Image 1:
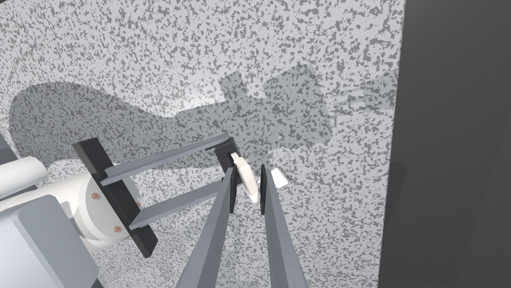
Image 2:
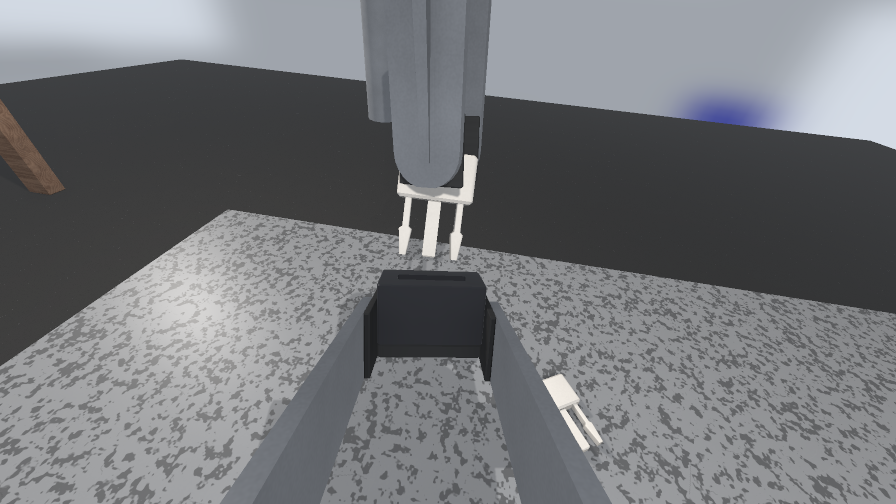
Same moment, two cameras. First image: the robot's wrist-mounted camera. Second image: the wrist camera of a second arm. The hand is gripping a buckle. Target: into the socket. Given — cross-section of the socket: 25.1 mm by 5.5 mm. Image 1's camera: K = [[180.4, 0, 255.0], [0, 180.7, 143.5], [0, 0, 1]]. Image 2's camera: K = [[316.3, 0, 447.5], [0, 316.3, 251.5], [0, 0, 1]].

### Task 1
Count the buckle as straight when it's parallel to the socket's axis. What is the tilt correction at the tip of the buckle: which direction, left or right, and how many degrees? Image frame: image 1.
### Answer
Right, 10°

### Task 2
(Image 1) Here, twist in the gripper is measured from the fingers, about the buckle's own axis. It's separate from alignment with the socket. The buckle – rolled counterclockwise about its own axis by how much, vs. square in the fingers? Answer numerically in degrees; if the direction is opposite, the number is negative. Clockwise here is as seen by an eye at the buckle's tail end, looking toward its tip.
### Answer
24

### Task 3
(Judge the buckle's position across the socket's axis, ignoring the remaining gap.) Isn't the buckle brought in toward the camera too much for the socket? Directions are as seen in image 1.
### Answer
Yes

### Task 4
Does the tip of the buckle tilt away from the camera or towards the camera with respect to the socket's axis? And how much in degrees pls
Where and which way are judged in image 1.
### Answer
1 degree towards
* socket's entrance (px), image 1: (232, 165)
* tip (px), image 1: (237, 164)
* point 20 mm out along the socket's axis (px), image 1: (232, 175)
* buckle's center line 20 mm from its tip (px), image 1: (244, 173)
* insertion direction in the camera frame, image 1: [-0.14, -0.24, 0.96]
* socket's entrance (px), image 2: (432, 277)
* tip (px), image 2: (428, 256)
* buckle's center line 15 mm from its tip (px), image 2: (432, 216)
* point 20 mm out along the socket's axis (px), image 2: (434, 223)
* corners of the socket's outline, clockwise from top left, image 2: (397, 274), (465, 276), (467, 281), (396, 279)
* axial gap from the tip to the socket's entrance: 6.4 mm
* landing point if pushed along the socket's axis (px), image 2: (427, 272)
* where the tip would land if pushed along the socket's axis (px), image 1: (237, 161)

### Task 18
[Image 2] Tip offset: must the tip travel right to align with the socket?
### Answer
yes
